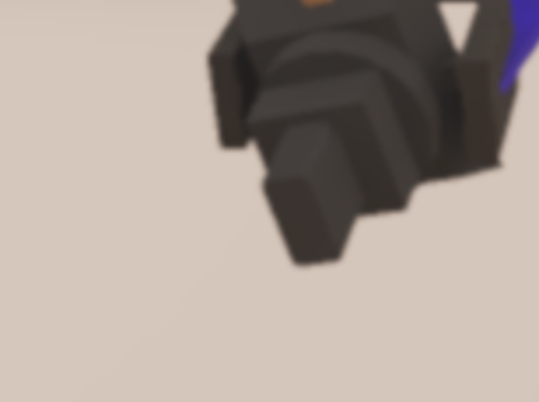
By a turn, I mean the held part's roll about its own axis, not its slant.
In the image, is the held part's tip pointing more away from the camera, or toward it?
toward

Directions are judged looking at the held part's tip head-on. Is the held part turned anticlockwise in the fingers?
yes

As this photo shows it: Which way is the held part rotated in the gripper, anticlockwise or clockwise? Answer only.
anticlockwise

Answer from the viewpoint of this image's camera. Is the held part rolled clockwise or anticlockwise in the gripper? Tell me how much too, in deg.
anticlockwise, 13.9°
